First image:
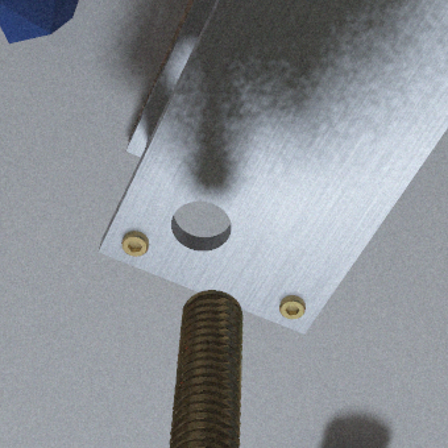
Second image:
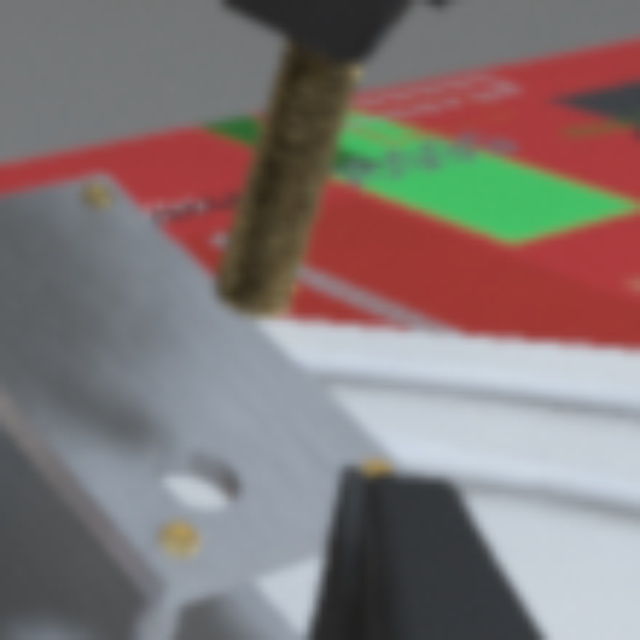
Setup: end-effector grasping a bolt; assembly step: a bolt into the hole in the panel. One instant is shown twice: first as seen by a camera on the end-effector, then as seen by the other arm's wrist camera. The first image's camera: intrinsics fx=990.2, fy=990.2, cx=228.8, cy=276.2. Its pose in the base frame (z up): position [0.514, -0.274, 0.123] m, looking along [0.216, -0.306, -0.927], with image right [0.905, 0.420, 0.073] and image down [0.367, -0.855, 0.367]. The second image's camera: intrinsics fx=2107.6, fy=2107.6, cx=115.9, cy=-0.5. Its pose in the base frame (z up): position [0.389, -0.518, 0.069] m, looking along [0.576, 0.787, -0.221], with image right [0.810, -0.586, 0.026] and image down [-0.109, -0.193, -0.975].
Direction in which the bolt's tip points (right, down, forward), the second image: [-0.22, 0.88, 0.42]
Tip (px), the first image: (212, 311)
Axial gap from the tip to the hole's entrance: 25.9 mm
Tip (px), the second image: (250, 298)
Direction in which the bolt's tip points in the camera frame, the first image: [0.03, -0.61, 0.79]
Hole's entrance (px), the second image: (197, 478)
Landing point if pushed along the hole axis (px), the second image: (204, 459)

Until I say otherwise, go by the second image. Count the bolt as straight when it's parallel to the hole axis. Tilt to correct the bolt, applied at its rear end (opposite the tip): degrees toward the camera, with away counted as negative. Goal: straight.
2°

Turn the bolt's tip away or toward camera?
away

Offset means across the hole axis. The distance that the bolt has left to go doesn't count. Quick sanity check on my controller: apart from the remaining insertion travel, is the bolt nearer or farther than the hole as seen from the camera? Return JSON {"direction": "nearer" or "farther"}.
{"direction": "farther"}

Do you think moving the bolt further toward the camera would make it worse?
No
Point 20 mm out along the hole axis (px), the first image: (191, 294)
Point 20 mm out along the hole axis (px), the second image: (233, 353)
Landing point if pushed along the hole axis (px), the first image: (222, 221)
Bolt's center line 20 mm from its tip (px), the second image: (291, 161)
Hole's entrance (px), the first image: (201, 226)

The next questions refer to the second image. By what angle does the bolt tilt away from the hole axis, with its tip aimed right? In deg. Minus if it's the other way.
-1

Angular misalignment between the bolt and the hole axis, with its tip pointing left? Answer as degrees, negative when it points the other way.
1
